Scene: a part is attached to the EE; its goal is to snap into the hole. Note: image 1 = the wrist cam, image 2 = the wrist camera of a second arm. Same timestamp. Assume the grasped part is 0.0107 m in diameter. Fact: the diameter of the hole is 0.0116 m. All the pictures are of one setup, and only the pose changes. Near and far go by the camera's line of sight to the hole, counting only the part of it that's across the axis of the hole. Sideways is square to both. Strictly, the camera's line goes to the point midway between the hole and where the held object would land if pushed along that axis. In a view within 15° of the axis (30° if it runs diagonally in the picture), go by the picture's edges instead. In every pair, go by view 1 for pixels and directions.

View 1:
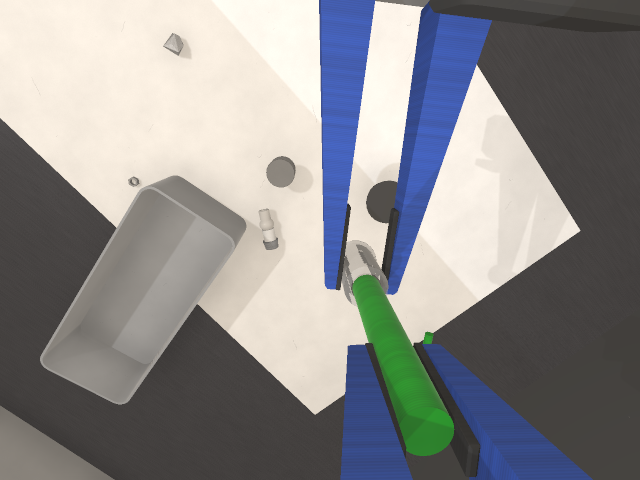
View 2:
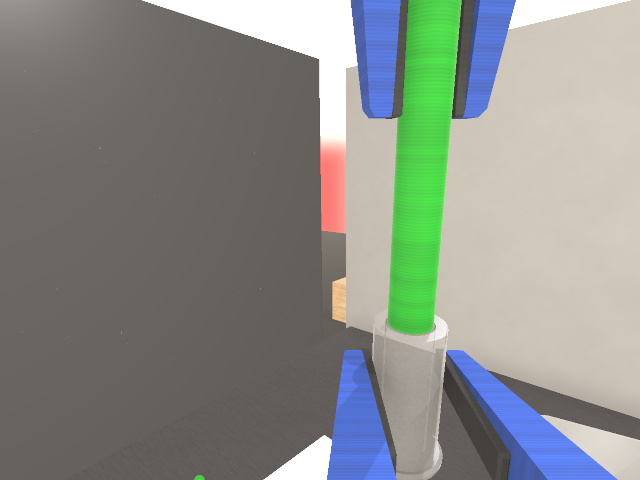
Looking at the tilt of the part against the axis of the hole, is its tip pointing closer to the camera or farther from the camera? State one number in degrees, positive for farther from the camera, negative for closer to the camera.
0
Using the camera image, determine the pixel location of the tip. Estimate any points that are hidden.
[366, 287]
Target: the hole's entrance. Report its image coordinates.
[366, 287]
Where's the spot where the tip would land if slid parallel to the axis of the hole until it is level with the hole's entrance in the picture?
[366, 287]

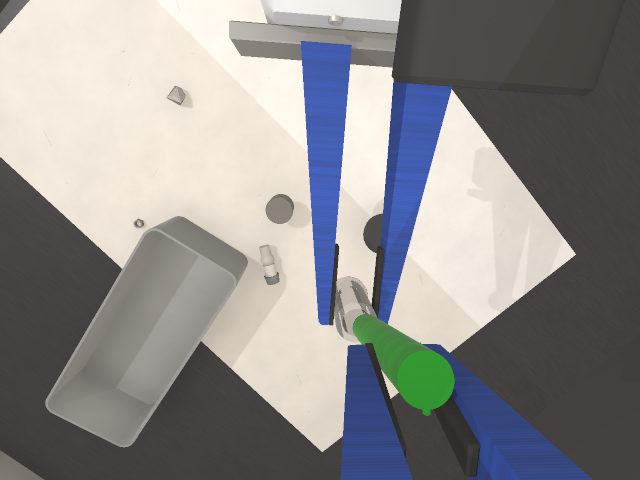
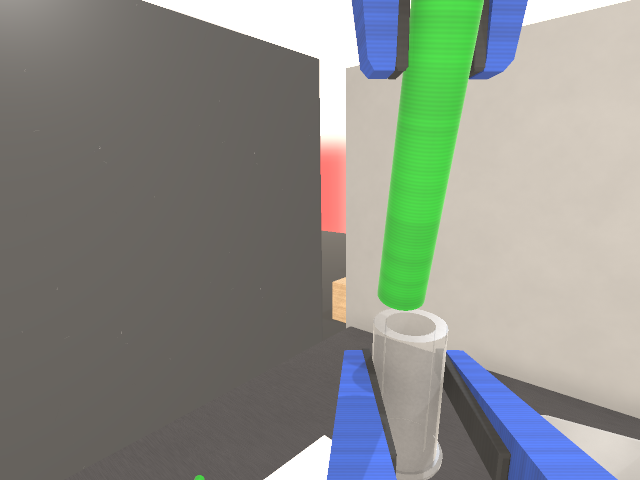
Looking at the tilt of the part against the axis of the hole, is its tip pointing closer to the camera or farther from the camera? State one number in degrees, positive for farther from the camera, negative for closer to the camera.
+14
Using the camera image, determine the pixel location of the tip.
[366, 327]
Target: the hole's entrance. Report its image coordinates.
[356, 322]
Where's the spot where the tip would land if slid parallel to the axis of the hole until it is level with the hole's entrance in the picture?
[363, 320]
